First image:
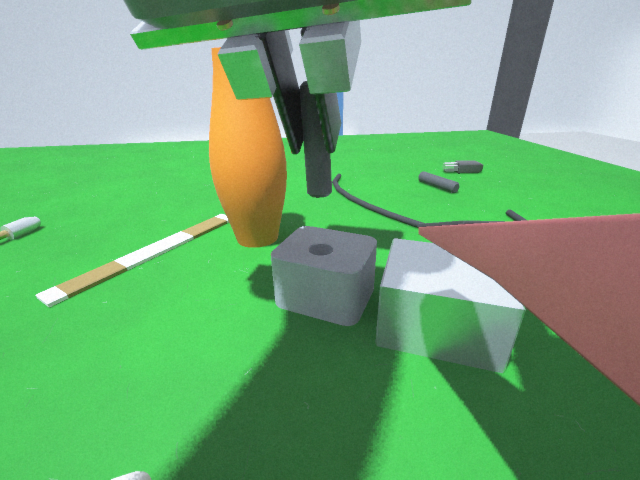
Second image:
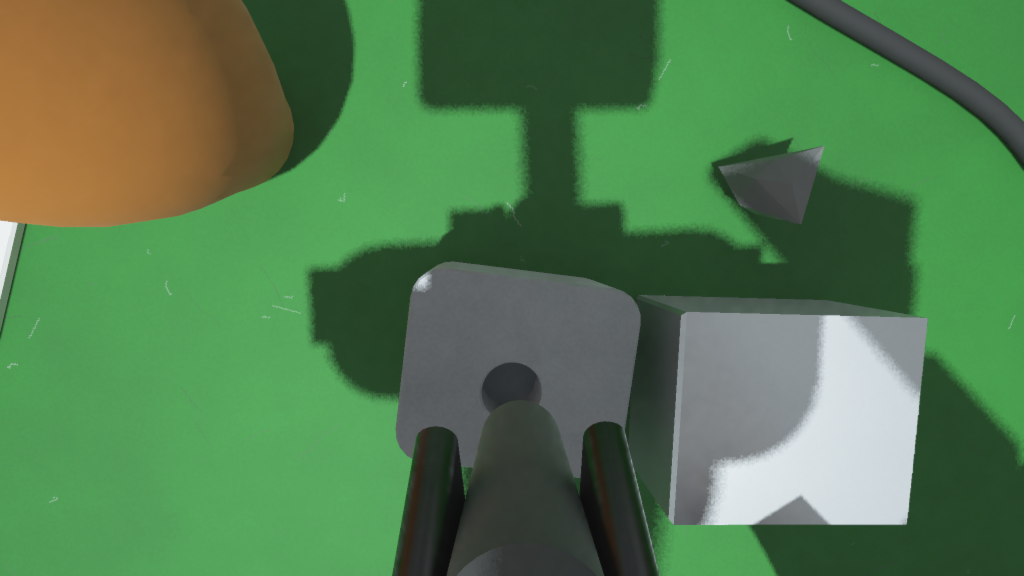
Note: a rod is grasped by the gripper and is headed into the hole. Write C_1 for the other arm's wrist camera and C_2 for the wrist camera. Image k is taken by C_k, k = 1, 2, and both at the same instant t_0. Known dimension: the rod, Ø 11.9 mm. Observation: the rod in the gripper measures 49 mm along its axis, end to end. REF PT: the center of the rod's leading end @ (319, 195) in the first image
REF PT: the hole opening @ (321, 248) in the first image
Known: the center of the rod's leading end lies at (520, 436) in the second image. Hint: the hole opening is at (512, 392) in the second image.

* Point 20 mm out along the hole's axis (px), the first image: (320, 212)
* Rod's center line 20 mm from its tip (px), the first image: (317, 152)
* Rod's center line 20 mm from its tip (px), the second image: (521, 483)
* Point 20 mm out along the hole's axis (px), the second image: (519, 426)
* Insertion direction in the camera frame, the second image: [-0.06, -0.09, 0.99]
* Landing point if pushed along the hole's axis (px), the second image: (509, 386)
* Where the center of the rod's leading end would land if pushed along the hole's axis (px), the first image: (320, 247)
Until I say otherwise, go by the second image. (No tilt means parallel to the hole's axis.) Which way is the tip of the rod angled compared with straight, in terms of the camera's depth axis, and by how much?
Away from the camera, 6°
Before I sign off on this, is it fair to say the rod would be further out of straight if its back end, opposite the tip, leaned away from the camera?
No
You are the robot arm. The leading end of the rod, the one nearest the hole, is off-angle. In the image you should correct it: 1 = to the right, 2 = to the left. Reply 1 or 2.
2
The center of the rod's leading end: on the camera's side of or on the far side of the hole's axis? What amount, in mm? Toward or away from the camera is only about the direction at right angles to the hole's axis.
1 mm to the camera's side
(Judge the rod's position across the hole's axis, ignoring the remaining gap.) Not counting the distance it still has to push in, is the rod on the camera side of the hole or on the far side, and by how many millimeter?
On the camera side, 1 mm.
